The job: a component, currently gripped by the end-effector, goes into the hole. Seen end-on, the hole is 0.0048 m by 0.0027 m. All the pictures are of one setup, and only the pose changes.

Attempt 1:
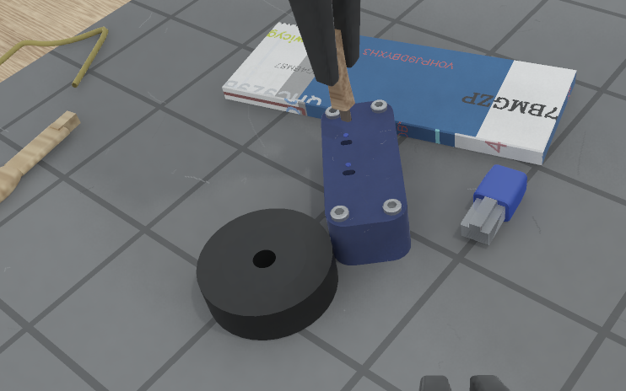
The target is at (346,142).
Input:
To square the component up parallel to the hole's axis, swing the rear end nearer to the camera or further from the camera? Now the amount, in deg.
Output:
4 degrees nearer

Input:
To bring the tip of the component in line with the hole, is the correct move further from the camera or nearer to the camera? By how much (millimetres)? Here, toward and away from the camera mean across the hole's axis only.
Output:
2.8 mm nearer

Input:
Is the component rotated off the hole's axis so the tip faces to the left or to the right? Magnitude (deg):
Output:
2 degrees right

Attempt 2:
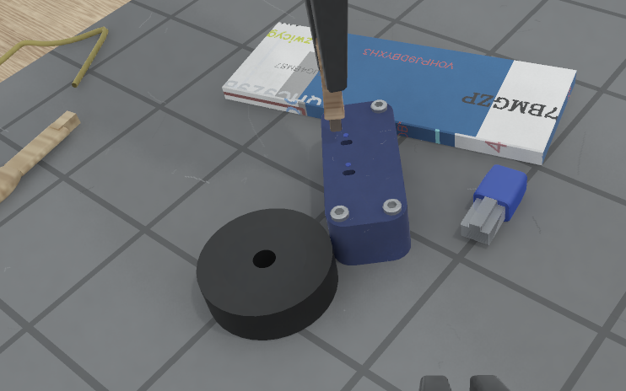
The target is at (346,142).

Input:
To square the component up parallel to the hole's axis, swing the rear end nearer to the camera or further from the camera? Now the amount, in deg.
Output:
6 degrees nearer

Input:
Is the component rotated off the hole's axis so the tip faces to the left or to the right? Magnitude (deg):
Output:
4 degrees left

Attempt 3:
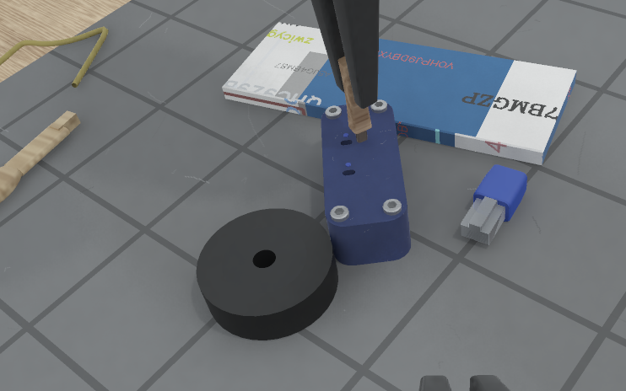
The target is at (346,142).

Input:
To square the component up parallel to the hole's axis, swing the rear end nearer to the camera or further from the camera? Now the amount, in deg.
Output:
0 degrees

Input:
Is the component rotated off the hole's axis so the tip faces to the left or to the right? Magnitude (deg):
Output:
0 degrees

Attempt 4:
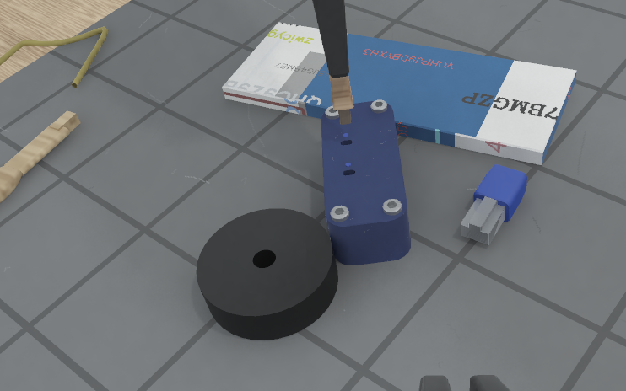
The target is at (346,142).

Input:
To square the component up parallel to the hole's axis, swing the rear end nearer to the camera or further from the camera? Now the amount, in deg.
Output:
15 degrees nearer

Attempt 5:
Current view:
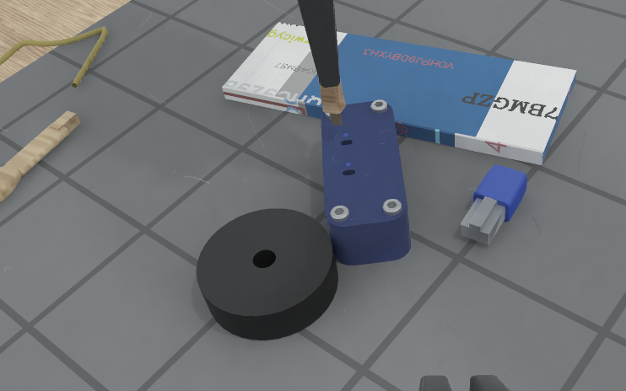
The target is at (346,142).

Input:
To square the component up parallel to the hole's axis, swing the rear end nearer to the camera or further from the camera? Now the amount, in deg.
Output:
6 degrees nearer

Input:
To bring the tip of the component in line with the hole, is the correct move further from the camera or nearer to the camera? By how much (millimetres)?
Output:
2.6 mm nearer
